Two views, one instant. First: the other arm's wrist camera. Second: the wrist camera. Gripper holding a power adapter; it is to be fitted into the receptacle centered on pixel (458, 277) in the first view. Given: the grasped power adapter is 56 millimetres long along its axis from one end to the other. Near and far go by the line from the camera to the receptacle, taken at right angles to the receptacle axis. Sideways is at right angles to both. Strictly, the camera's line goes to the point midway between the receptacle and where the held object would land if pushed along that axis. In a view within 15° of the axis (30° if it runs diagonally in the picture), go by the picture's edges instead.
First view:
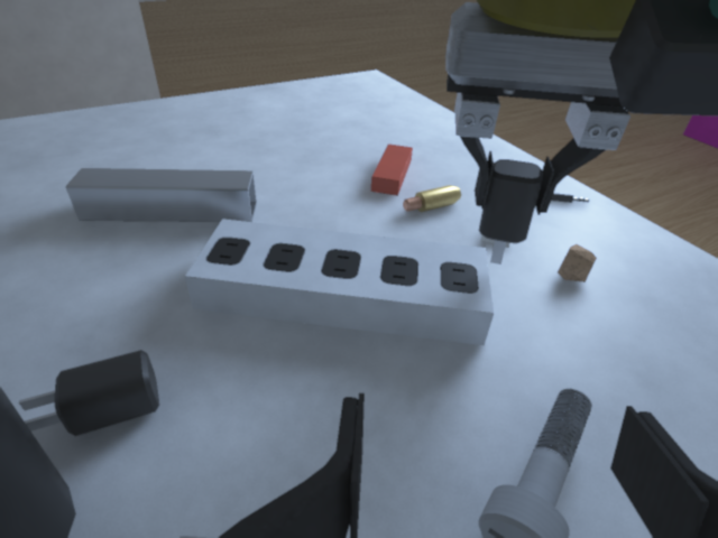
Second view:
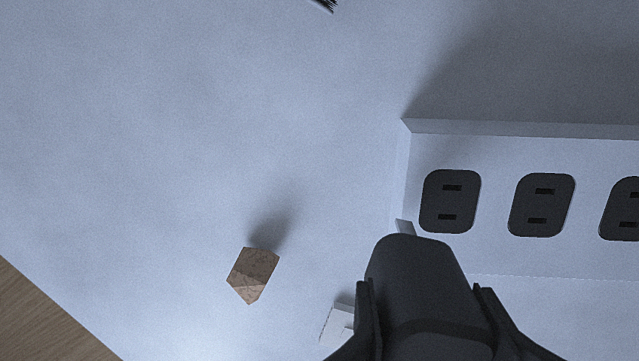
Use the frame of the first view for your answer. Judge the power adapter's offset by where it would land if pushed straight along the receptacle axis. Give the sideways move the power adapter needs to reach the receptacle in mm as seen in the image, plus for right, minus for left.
-18 mm

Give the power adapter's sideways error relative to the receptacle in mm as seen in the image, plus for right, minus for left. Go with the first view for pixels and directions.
+18 mm

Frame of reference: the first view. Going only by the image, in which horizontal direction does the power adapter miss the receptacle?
Rightward

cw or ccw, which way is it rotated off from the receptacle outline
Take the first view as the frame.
cw

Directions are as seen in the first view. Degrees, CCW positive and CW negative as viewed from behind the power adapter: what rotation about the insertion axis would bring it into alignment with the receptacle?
11.8°

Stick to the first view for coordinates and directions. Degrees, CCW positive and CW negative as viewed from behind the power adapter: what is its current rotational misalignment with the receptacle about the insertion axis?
-11.8°

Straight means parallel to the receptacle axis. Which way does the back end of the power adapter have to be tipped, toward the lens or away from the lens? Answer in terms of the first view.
Toward the lens

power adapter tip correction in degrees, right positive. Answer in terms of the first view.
-2.4

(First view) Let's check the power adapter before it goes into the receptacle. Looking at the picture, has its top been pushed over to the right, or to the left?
Left

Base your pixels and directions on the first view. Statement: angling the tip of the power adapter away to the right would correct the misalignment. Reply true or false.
false

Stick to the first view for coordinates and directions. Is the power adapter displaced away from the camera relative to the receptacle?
Yes

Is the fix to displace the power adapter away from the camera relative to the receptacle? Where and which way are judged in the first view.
No

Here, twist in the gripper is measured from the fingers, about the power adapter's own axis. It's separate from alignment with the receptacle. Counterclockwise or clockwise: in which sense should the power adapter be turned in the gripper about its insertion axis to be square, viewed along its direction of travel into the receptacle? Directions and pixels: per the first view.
Counterclockwise

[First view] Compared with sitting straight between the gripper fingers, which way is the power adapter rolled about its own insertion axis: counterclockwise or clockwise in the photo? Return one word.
clockwise

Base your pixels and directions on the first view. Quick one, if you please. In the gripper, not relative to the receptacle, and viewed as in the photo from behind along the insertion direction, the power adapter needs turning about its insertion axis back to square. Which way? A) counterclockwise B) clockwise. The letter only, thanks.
A
